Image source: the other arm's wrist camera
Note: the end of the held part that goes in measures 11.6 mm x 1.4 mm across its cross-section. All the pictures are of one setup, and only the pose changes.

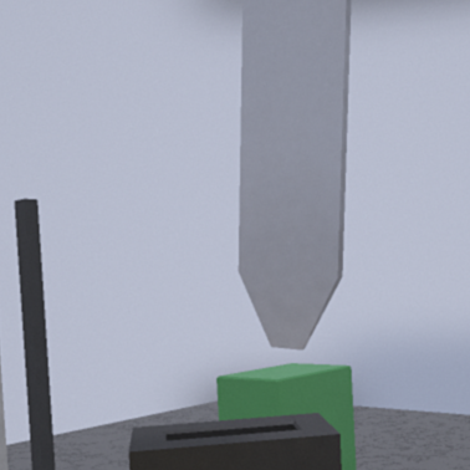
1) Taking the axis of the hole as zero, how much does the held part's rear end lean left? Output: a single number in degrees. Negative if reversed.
-4

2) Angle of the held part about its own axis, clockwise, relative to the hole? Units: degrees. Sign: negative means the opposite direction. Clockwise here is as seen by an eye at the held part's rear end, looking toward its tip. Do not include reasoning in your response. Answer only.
34
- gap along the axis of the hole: 9.6 mm

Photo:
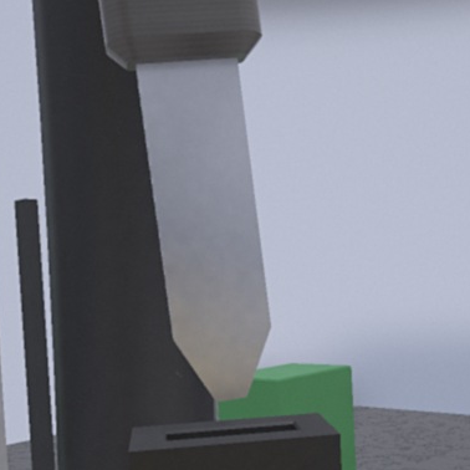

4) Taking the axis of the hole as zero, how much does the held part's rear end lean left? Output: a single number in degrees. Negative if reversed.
4

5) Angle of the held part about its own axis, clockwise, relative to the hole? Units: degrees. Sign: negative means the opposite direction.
-3
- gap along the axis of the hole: 2.7 mm

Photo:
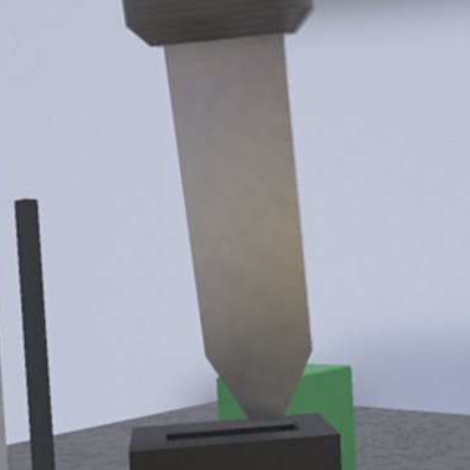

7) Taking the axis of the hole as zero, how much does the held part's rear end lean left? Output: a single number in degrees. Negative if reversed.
4

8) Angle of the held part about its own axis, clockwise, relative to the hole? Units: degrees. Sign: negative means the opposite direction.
17
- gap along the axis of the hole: 1.6 mm

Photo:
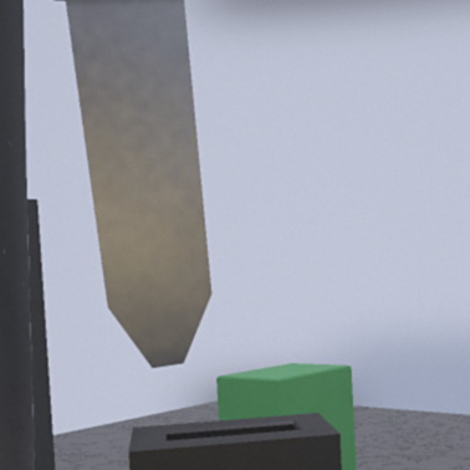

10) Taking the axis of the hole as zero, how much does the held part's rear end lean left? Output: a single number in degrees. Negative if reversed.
3

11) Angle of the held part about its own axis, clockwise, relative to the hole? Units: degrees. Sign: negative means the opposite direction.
-6
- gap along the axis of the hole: 7.5 mm

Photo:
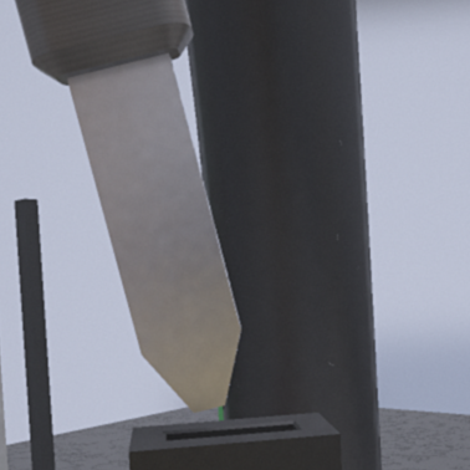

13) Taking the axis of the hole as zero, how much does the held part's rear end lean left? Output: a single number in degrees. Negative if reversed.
12

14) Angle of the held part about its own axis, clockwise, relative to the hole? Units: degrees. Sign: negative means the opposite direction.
8
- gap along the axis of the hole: 2.4 mm

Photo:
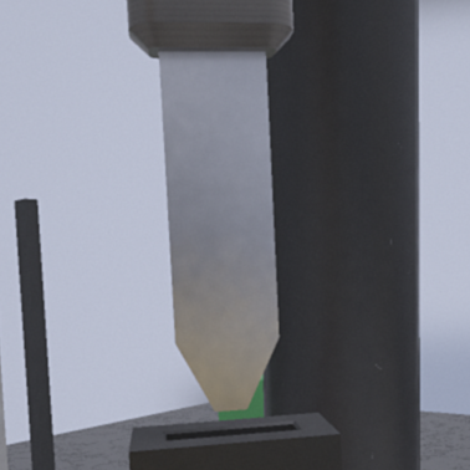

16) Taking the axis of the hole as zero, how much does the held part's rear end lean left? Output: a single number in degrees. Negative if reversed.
0

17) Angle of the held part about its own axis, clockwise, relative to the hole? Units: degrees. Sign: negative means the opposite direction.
0
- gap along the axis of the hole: 2.4 mm
